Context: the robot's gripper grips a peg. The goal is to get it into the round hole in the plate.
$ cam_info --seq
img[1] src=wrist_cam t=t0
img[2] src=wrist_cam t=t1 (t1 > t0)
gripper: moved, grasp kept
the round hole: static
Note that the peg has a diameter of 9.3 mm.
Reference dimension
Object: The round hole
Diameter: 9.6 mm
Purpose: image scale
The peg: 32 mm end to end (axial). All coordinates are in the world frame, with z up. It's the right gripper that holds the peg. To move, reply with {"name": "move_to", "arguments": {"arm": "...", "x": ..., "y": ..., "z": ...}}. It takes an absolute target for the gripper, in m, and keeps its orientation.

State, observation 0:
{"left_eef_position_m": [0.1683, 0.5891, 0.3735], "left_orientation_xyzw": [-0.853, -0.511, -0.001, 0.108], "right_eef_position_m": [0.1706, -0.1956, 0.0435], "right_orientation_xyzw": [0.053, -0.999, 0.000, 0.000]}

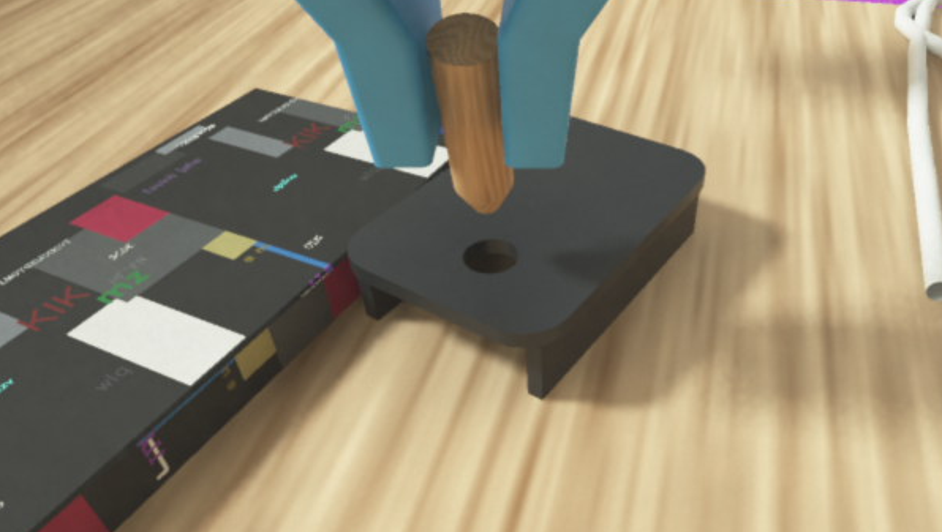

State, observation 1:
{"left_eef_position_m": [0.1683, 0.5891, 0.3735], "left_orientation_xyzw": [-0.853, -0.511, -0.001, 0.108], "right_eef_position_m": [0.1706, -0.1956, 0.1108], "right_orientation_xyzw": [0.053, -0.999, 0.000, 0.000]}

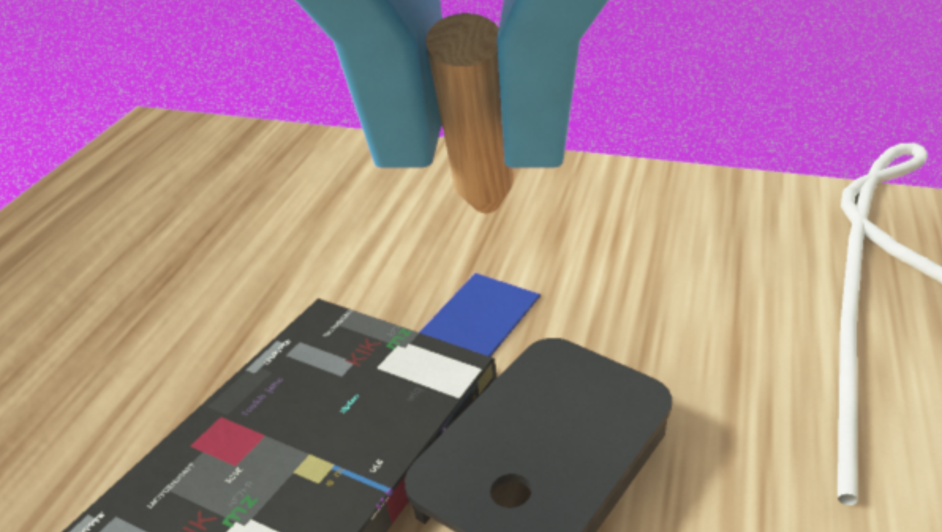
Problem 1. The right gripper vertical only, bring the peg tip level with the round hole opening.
{"name": "move_to", "arguments": {"arm": "right", "x": 0.1706, "y": -0.1956, "z": 0.0327}}

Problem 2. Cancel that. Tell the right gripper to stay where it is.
{"name": "move_to", "arguments": {"arm": "right", "x": 0.1706, "y": -0.1956, "z": 0.1108}}
